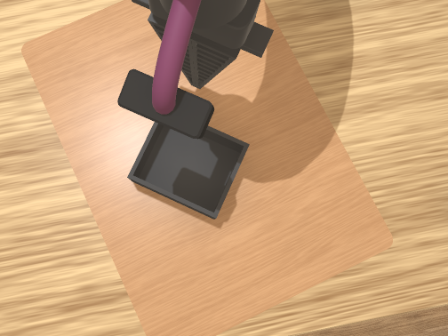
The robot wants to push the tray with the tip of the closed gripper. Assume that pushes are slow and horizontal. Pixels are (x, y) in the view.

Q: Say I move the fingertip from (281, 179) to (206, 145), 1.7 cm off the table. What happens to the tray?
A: It slides, and turns counterclockwise by about 20° (seen from above).
